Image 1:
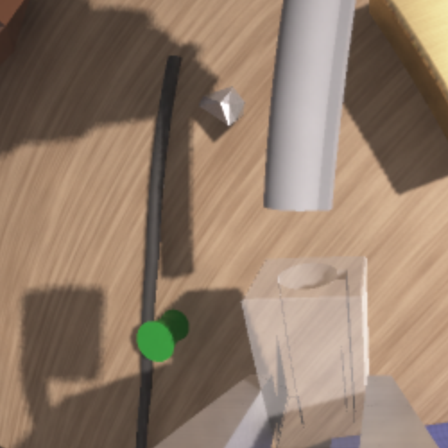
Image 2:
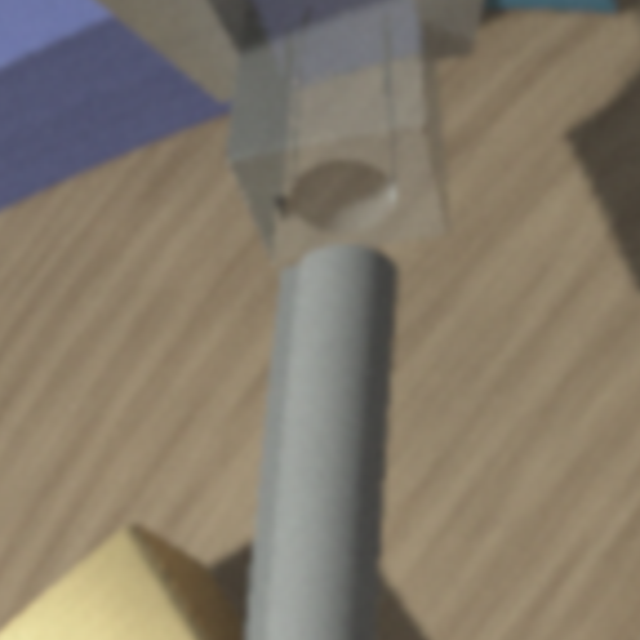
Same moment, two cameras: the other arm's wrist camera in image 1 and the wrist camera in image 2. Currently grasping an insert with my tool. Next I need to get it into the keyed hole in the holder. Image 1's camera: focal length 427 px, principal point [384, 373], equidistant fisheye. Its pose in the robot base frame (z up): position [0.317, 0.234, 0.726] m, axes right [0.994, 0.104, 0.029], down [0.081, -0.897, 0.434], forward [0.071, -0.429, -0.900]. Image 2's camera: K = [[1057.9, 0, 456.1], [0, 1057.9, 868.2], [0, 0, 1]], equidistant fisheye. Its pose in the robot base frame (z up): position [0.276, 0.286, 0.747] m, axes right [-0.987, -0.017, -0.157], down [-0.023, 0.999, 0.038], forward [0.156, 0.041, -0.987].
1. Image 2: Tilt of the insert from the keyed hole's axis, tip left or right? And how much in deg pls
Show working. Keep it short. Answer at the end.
Tip at [349, 271]
30 mm back along its center line: [328, 534]
If it were straight, that would be at [350, 508]
The difference has a component of 23.4 px left
At about 10.84 px/mm, that's 23.4 / 10.84 = 2.2 mm
Its rear end leans asin(2.2 / 30) = 4° that way, so its tip points right
=> 4° right
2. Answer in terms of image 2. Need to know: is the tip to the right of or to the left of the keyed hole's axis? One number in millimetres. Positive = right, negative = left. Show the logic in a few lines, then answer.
Tip at [349, 271], keyed hole at [342, 197]
Gap along the axis ≈ 14.6 mm
Pushed straight in, it lands at [349, 183]
Its miss has a component of 6.4 px right
Scale that way ≈ 8.95 px/mm
Offset = 6.4 / 8.95 = 0.7 mm
=> 0.7
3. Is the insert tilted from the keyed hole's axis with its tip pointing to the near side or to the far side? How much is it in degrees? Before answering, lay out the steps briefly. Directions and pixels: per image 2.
Tip at [349, 271]
30 mm back along its center line: [328, 534]
If it were straight, that would be at [350, 508]
The difference has a component of 31.9 px to the far side
At about 5.47 px/mm, that's 31.9 / 5.47 = 5.8 mm
Its rear end leans asin(5.8 / 30) = 11° that way, so its tip points to the near side
=> 11° to the near side
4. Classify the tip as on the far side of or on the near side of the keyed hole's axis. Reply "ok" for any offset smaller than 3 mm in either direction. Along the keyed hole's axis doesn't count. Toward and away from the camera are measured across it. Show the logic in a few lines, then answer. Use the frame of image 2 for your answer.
Image 2: tip at [349, 271], keyed hole at [342, 197]
Image 1: tip at [292, 206], keyed hole at [307, 275]
Let g be the gap along the axis, d the offset away from image 2's camera, and s the offset to the right in image 2
s ≈ 0.7 mm
In image 2 it looks 8.0 mm out along the axis: 0.66 g + 0.75 d = 8.0
In image 1 it looks 12.5 mm out along the axis: 0.9 g + 0.39 d + 0.18 s = 12.5
Solving: g = 14.8 mm, d = -2.3 mm
=> ok
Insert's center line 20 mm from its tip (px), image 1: [301, 94]
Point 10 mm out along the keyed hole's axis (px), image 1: [303, 227]
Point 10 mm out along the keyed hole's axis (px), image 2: [342, 255]
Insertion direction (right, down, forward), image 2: [-0.05, -0.98, 0.20]
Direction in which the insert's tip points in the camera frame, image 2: [0.04, -1.00, 0.02]
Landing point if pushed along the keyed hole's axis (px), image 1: [300, 280]
